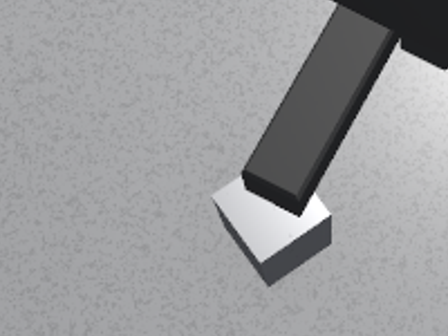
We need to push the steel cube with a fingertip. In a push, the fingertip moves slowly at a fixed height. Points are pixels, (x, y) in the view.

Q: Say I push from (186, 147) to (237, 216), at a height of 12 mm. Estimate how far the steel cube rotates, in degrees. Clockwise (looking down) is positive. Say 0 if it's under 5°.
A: -27
